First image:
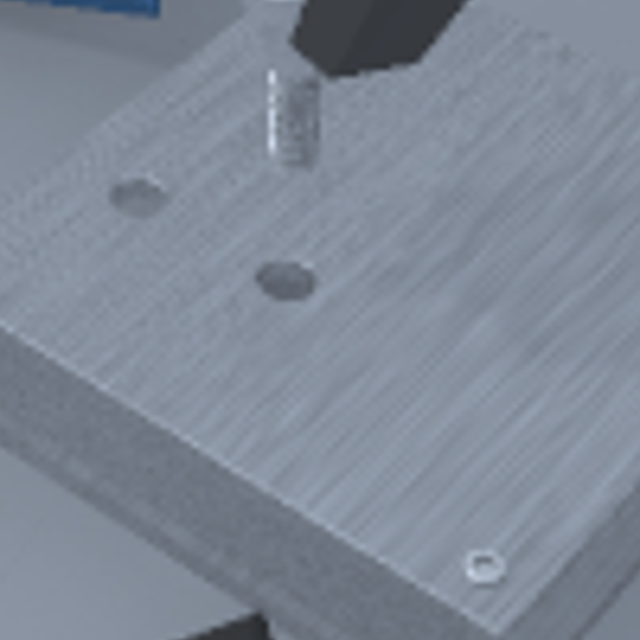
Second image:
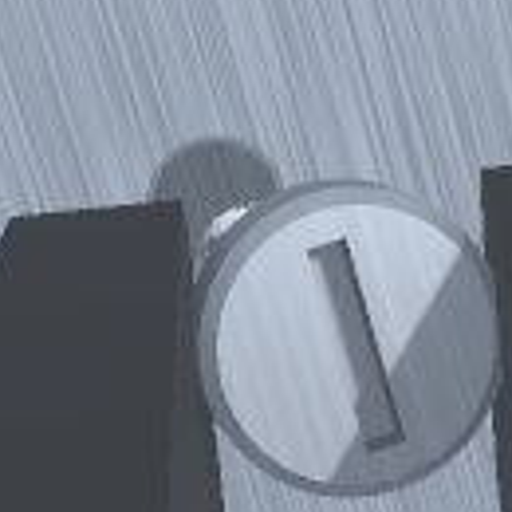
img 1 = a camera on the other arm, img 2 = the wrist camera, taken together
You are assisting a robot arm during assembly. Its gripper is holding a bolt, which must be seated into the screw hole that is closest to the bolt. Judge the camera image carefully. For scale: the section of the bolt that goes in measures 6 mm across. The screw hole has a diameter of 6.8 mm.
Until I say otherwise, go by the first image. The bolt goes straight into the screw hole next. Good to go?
No. Swing the bolt's tail end 4° right and 3° away from the camera, pivoting on its tip. Then push it straight in.
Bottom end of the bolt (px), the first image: [294, 155]
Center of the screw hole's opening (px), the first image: [286, 278]
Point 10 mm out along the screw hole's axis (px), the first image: [292, 212]
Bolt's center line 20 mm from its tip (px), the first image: [293, 16]
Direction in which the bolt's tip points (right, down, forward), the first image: [0.06, 0.82, 0.57]
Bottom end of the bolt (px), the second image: [256, 264]
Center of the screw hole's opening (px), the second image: [216, 207]
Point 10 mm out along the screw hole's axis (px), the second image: [238, 242]
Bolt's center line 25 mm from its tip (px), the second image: [345, 337]
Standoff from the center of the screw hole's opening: 18.7 mm
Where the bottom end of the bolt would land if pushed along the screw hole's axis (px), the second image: [212, 197]
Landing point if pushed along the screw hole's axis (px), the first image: [284, 281]
